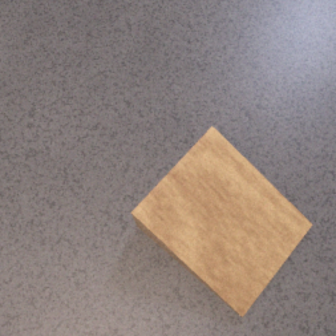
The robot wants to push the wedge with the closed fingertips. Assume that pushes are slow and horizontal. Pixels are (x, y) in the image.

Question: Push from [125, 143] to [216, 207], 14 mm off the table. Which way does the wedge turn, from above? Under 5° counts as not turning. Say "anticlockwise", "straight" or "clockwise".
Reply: straight
